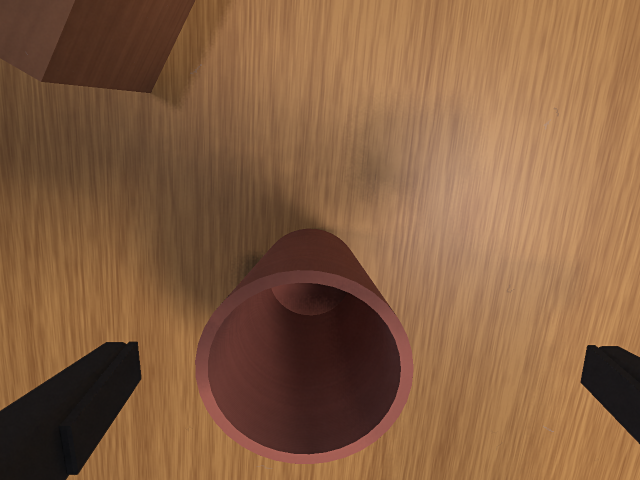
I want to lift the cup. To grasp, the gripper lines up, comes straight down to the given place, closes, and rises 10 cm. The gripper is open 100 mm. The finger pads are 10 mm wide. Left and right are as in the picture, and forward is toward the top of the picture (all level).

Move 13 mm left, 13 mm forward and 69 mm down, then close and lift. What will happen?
It slips out as the fingers close.

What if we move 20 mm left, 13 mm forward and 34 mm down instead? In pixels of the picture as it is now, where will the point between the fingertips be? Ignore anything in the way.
[283, 259]

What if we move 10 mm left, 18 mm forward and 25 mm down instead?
[317, 253]

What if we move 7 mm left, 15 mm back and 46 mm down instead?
[326, 330]
